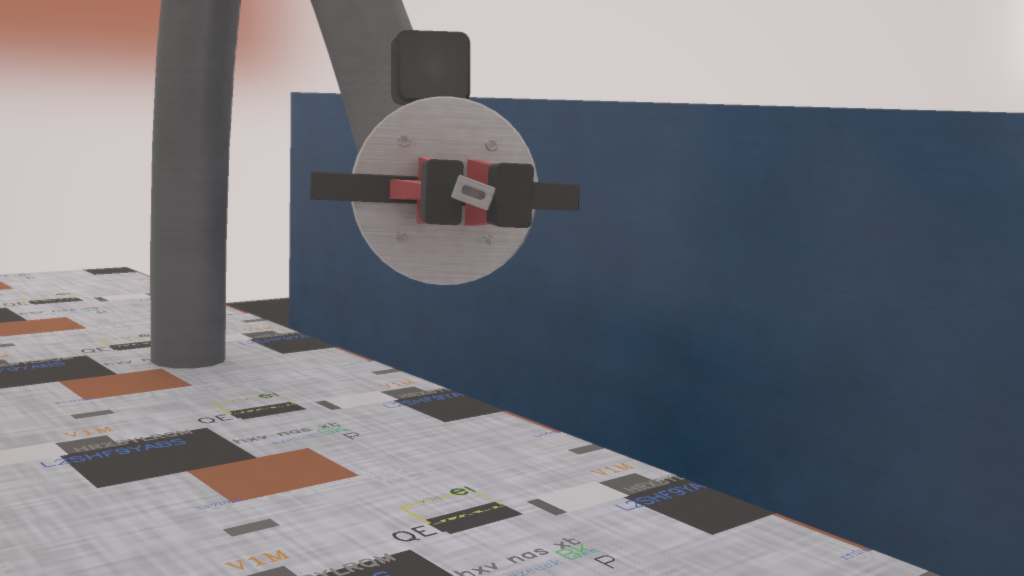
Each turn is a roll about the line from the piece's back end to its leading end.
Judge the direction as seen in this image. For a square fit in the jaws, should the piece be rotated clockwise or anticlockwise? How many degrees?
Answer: 17.7 deg anticlockwise
